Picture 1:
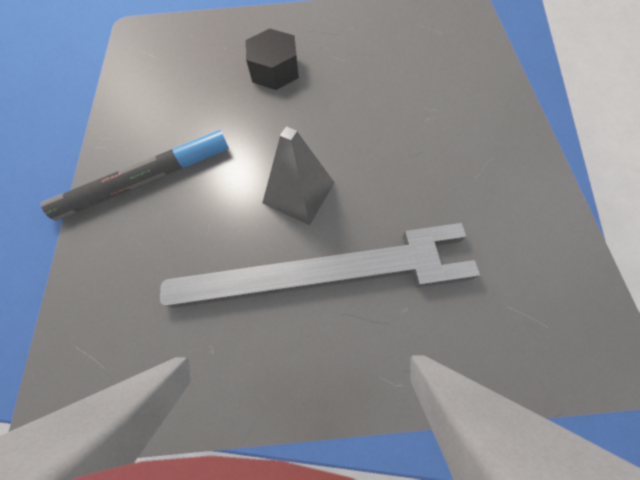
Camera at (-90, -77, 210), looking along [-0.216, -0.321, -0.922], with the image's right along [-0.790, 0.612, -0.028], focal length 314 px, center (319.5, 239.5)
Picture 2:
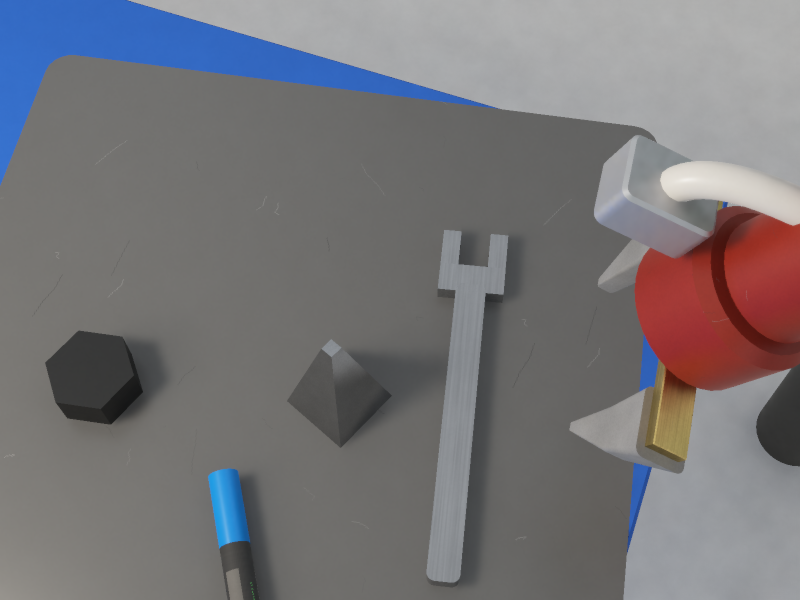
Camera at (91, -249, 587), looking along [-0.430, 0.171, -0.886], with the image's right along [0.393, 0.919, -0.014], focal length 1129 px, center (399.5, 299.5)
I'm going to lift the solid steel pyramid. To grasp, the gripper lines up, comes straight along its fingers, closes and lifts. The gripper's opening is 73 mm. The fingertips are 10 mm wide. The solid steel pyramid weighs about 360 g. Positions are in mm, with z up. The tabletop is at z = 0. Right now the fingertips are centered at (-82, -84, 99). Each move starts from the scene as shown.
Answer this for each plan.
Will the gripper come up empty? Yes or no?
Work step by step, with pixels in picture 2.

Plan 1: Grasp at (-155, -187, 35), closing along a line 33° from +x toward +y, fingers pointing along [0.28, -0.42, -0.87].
Open fingertips: (285, 329) and (397, 396)
Their height above the table: 35 mm
Way in: clear.
The fingers overlap it by 13 mm from their tips.
Width at the pads: 23 mm
Once gripped, the pads press on it about 15° from head-on.
Weight: about 360 g
Center of mass: (337, 384)
The pads can hold that.
Answer: No

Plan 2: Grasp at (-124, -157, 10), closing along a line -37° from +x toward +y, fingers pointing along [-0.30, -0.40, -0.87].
Open fingertips: (398, 470) and (430, 349)
Their height above the table: 10 mm
Way in: clear.
Between the pads: nothing. They close 23 mm to the side of it.
Answer: Yes

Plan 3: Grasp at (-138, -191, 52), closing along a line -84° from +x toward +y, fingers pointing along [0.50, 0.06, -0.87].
Open fingertips: (280, 410) and (405, 346)
Their height above the table: 52 mm
Way in: clear.
The fingers overlap it by 19 mm from their tips.
They meet a corner or a slope.
That's too steep for friction to hold.
Answer: Yes

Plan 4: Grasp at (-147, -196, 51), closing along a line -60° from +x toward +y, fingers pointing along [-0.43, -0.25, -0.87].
Open fingertips: (284, 421) and (371, 318)
Their height above the table: 51 mm
Way in: clear.
The fingers overlap it by 15 mm from their tips.
Width at the pads: 15 mm
Once gripped, the pads press on it about 15° from head-on.
Weight: about 360 g
Center of mass: (337, 384)
The pads can hold that.
Answer: No

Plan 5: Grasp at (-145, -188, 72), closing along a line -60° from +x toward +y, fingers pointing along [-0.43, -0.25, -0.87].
Open fingertips: (294, 403) and (384, 297)
Their height above the table: 72 mm
Way in: clear.
Between the pads: nothing. They close 6 mm short of it.
Answer: Yes
